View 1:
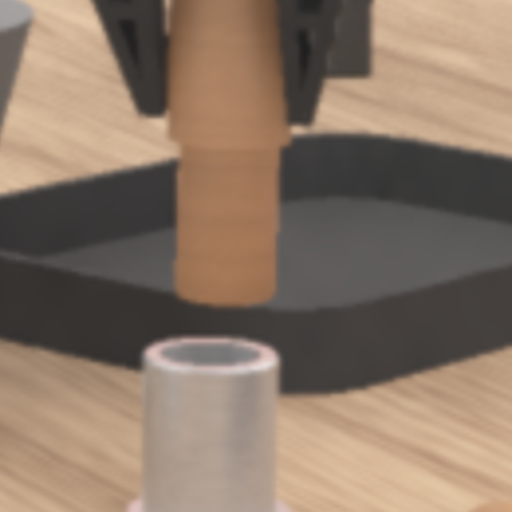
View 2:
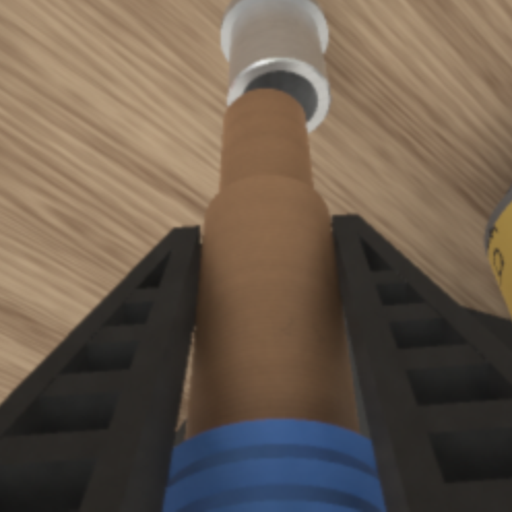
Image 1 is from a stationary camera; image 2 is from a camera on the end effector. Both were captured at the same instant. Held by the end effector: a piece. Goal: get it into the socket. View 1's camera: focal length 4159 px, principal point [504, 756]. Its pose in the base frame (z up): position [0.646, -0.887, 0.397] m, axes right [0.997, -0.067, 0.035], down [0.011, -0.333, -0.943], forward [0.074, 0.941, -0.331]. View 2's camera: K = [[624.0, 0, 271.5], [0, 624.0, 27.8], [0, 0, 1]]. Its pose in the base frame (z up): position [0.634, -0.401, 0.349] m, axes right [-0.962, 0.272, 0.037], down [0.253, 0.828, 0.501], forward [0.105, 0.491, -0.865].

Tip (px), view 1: [225, 294]
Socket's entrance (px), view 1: [210, 353]
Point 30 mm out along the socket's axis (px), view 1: [213, 134]
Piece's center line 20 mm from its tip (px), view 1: [229, 146]
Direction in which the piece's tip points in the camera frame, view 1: [-0.05, 0.94, 0.33]
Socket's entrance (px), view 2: [279, 102]
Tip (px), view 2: [264, 120]
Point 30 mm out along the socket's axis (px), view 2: [290, 236]
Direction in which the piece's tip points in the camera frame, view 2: [-0.03, -0.51, 0.86]
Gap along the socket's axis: 9.2 mm
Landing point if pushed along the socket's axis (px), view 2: [263, 87]
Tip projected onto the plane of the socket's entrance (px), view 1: [224, 361]

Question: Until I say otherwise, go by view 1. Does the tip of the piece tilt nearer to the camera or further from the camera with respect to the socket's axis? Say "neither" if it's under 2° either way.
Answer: neither

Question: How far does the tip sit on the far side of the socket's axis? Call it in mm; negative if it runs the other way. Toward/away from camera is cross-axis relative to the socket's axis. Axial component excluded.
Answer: -4.1

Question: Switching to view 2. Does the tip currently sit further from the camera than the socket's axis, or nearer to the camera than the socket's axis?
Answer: Nearer

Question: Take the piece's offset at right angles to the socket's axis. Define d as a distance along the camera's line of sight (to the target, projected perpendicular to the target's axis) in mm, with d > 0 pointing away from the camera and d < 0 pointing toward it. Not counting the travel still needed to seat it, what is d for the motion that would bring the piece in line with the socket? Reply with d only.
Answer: 3.6
